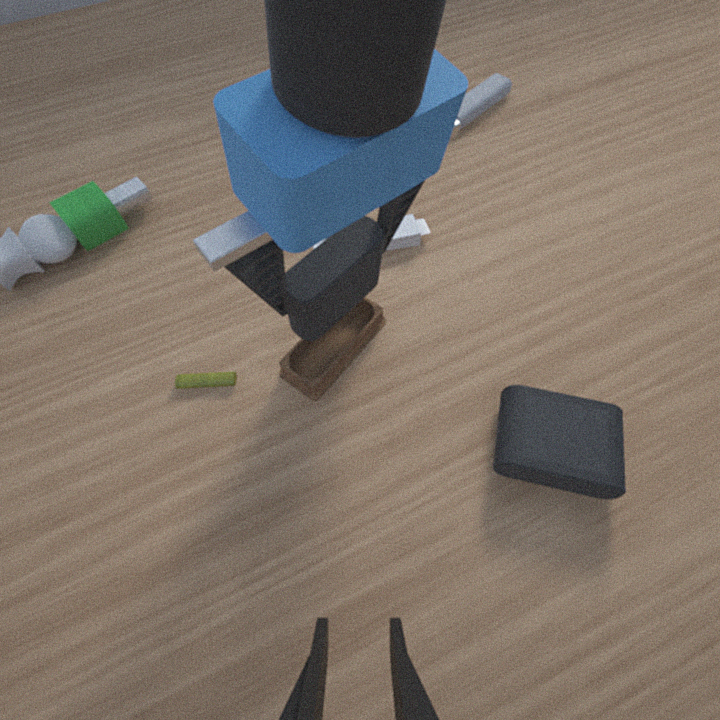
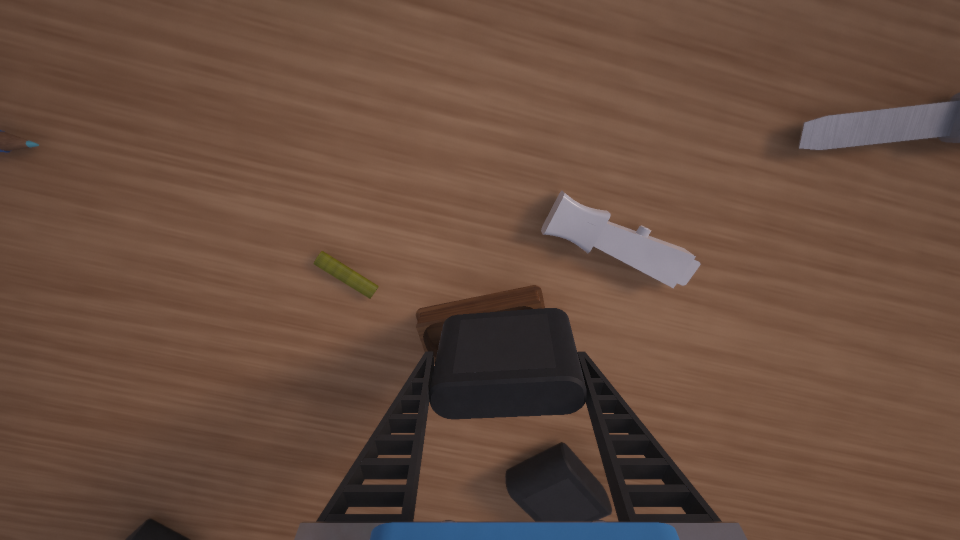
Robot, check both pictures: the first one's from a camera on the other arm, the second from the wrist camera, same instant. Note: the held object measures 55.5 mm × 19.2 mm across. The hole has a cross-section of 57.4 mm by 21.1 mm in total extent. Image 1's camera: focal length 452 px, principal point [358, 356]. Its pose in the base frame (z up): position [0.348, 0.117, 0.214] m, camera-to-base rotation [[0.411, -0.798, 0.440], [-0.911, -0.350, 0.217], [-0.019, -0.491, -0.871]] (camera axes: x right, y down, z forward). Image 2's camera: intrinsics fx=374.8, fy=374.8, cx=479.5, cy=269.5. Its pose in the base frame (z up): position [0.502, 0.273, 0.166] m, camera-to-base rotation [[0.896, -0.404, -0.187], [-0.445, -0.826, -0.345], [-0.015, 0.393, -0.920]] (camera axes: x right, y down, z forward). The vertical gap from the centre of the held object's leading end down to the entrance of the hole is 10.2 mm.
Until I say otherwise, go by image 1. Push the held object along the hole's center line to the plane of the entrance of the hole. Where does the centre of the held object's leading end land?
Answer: [336, 312]
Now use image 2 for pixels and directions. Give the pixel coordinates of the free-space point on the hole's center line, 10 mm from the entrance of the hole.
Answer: [482, 345]
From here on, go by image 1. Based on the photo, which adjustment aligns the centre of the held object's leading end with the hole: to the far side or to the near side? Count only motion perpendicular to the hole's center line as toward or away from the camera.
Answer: Near side
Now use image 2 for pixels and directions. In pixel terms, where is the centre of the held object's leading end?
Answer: [505, 327]
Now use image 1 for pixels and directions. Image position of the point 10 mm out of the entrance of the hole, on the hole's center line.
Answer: [331, 324]
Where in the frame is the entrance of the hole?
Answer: [332, 335]
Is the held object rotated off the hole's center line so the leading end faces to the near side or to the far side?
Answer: Far side
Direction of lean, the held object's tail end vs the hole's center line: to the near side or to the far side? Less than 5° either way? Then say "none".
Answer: Near side
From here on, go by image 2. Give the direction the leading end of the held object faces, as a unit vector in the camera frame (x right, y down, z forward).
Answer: [0.05, -0.51, 0.86]
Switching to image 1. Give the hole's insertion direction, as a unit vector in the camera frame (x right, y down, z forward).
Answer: [0.02, 0.49, 0.87]
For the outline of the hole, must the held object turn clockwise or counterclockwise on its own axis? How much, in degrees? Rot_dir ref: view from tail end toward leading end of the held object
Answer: Counterclockwise, 6°
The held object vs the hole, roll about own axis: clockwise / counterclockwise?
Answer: Clockwise
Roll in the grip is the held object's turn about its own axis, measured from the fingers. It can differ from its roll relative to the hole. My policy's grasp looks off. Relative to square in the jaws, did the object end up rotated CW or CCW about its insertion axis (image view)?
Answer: CCW
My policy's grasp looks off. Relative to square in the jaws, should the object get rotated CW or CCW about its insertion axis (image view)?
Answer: CW
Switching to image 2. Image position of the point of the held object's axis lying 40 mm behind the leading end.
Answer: [506, 399]
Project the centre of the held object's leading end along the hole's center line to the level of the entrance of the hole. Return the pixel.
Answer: [504, 315]
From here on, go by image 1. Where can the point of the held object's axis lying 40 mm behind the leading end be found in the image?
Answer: [334, 256]
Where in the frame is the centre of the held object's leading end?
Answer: [335, 301]
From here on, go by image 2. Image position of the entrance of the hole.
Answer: [482, 333]
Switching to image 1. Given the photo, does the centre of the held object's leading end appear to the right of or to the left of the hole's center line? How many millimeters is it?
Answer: Right, 3.4 mm
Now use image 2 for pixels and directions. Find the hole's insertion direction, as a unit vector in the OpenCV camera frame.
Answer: [0.02, -0.39, 0.92]
